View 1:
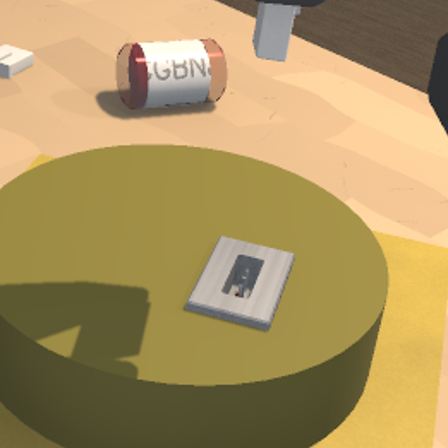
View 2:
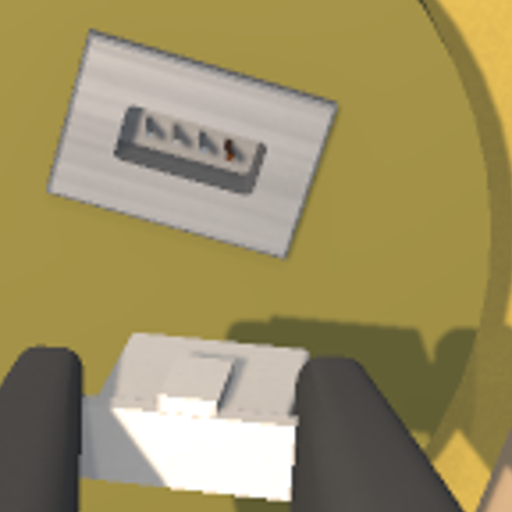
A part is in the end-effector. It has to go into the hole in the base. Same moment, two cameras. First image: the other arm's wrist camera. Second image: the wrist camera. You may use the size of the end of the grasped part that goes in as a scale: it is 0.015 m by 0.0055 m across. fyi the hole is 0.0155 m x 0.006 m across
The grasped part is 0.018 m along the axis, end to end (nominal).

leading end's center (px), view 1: (268, 52)
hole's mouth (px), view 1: (243, 275)
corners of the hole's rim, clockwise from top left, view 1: (238, 253), (264, 260), (248, 299), (220, 292)
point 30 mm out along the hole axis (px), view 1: (260, 154)
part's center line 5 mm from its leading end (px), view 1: (273, 26)
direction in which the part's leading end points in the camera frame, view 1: [-0.14, 0.94, 0.30]
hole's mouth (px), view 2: (190, 151)
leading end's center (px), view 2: (218, 371)
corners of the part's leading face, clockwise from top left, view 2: (131, 331), (310, 348), (304, 411), (129, 393)
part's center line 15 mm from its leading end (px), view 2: (189, 439)
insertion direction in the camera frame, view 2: [-0.01, -0.52, 0.85]
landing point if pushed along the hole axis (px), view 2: (201, 165)
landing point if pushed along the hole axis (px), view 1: (236, 278)

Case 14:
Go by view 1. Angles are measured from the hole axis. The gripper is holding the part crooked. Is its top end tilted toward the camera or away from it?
away

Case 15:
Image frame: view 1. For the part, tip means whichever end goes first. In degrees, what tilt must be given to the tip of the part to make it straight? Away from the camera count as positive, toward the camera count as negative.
+11°

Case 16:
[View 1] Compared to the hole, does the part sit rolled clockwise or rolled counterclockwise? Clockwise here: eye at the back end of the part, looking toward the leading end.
counterclockwise

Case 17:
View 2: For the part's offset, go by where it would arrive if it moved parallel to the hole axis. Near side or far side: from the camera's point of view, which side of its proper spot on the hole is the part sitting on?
Far side

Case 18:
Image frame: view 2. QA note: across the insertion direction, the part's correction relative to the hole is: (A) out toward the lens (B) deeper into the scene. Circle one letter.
A
